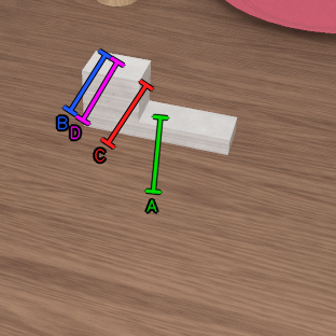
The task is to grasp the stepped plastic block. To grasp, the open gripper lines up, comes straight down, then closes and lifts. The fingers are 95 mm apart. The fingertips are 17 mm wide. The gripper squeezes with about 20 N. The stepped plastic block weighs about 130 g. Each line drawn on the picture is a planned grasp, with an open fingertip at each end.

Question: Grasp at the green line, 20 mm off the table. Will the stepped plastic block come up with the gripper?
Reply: No
